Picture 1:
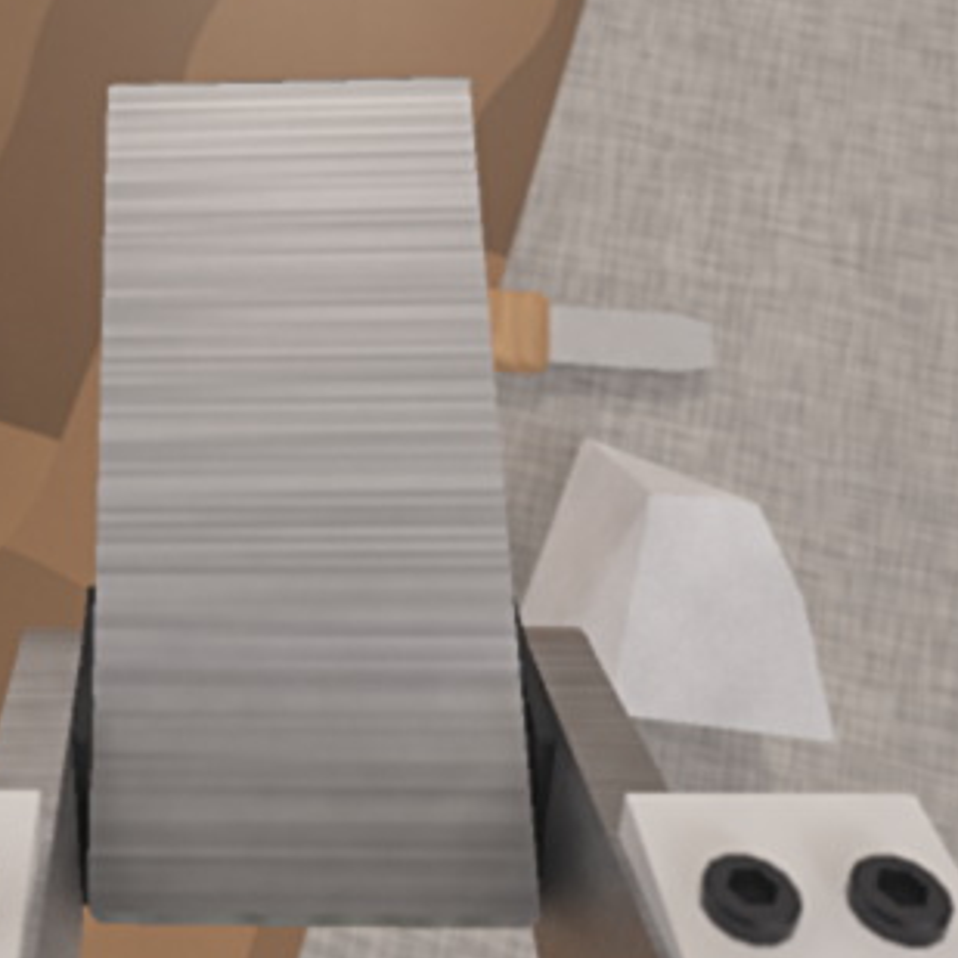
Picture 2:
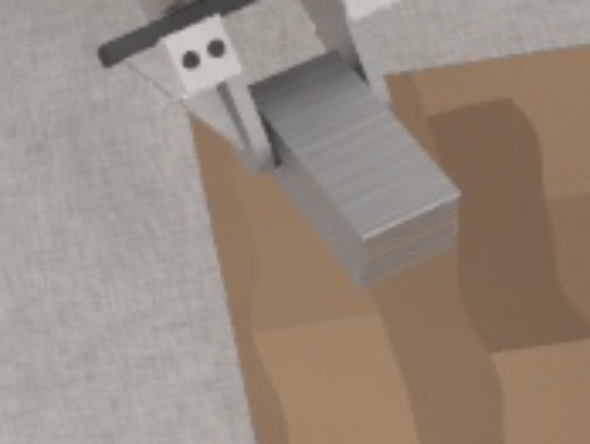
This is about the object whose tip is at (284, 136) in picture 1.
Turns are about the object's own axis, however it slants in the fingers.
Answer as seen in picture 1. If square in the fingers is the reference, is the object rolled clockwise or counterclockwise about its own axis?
Counterclockwise

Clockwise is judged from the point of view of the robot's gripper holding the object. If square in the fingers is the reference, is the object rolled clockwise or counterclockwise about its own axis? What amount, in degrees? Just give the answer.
2° counterclockwise
